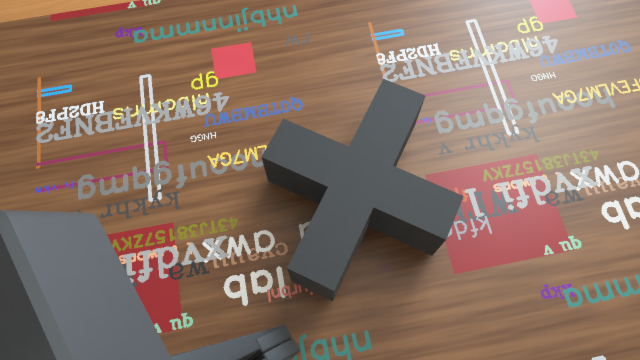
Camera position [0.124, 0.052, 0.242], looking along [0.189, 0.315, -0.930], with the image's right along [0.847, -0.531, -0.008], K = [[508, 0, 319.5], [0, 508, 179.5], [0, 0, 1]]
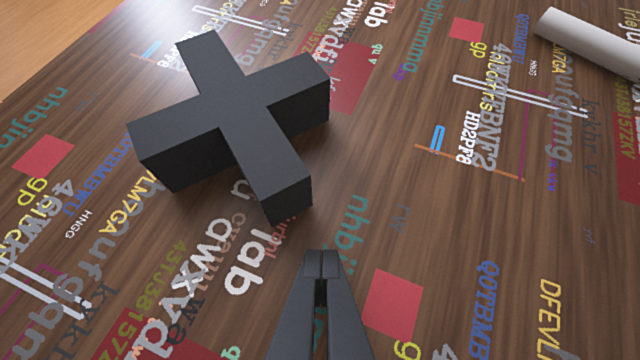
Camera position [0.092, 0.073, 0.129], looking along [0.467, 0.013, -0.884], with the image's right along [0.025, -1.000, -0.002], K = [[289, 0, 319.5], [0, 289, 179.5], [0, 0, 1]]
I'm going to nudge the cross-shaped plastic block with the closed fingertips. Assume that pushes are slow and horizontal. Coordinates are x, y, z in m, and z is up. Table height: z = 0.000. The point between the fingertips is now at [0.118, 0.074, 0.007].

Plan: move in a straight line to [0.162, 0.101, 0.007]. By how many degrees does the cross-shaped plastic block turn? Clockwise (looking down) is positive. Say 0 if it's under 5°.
0
